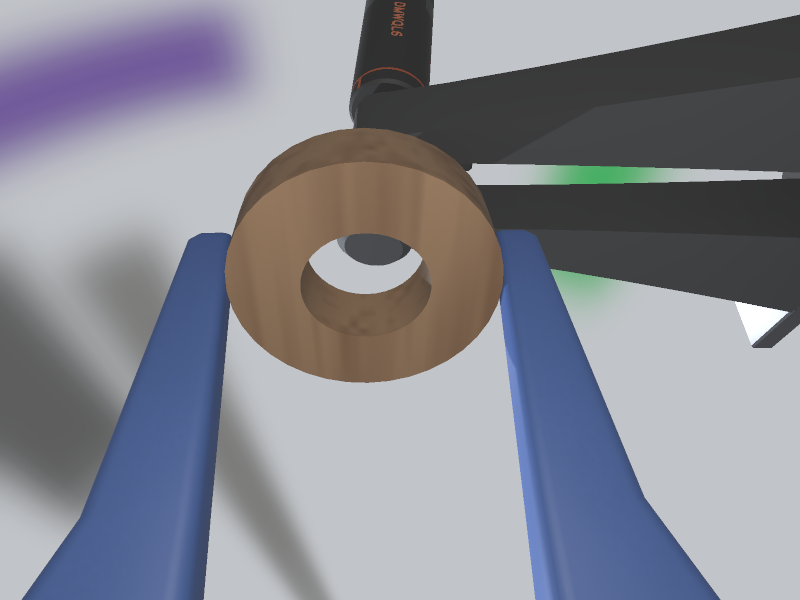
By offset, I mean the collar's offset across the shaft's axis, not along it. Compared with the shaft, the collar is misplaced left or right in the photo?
Left
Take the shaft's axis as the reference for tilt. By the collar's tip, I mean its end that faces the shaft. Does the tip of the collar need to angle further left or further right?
Further right
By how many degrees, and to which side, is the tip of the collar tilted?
4° to the left
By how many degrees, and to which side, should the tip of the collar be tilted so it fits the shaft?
4° to the right
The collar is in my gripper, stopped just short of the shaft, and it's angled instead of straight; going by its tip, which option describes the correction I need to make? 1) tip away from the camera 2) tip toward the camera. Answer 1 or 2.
2
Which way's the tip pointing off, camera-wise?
Away from the camera.
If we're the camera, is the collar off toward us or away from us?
toward us
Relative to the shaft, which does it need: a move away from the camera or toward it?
away
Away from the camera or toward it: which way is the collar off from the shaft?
toward
